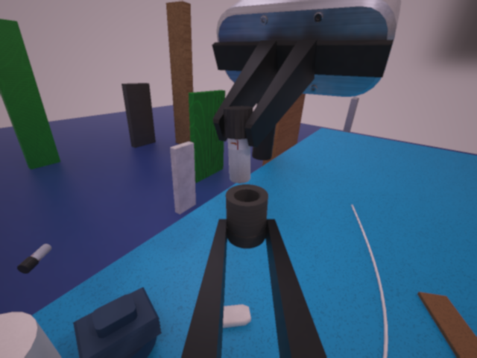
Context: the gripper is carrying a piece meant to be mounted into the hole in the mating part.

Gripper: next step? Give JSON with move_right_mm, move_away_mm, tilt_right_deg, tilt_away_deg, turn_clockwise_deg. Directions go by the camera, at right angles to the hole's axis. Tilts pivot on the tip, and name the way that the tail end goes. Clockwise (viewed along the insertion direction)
{"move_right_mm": 3.5, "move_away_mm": -14.9, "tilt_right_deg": 1, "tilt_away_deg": -3, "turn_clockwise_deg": 0}
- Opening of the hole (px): [246, 194]
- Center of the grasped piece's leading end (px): [240, 179]
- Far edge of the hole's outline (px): [246, 187]
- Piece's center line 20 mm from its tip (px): [239, 143]
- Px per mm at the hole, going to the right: 2.1
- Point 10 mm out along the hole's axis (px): [247, 175]
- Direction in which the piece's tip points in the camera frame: [0.03, 0.92, 0.40]
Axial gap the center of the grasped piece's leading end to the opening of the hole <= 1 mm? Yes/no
Yes
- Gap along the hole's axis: 0 mm
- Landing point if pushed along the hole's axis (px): [240, 180]
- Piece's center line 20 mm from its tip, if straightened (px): [240, 144]
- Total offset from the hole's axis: 15 mm
